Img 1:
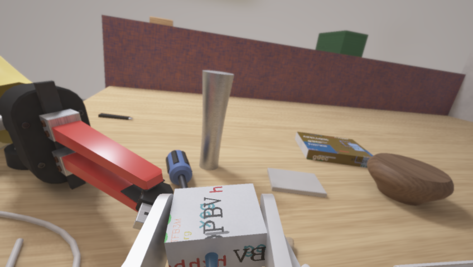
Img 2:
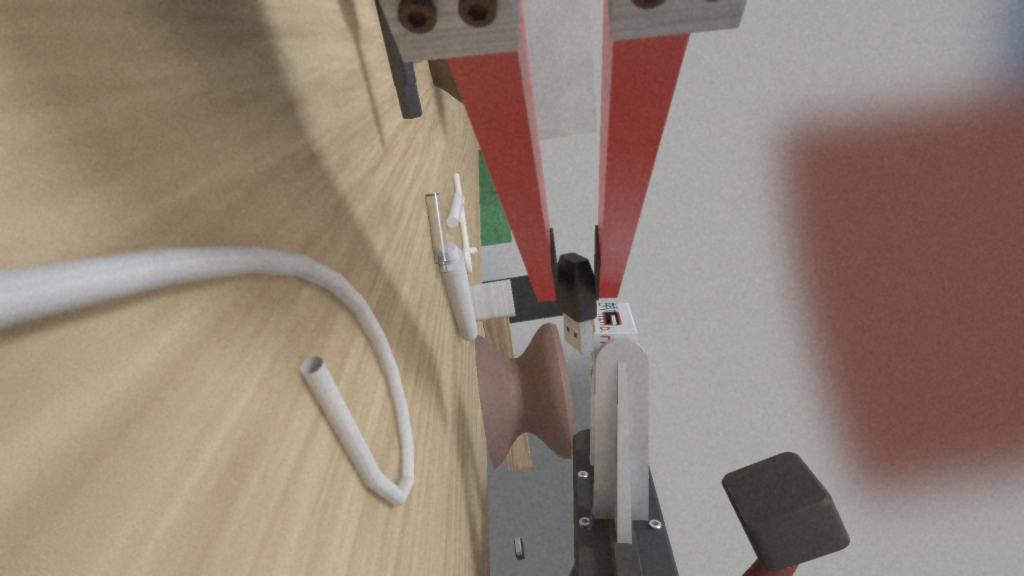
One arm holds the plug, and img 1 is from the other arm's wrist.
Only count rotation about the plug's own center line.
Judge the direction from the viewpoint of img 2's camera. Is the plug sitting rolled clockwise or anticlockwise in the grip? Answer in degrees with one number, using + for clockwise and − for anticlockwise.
-28
